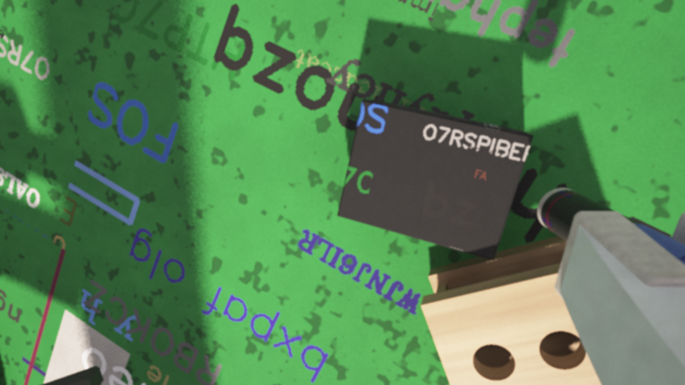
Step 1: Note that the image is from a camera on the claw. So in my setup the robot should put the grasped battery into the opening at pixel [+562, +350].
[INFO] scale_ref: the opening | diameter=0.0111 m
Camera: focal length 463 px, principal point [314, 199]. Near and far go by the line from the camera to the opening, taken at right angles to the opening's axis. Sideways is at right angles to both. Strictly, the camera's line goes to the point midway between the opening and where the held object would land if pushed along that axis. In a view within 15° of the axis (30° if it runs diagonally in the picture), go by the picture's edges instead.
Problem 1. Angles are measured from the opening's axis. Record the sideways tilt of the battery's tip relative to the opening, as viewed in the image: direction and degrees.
Left, 14°
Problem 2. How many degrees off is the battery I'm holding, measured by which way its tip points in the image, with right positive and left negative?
-14°
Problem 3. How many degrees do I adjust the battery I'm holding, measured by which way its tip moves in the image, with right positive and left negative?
14°
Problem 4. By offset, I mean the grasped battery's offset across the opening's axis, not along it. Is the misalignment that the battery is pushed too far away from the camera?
No
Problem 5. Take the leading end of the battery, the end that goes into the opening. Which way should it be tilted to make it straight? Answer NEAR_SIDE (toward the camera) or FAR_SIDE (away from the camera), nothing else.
FAR_SIDE
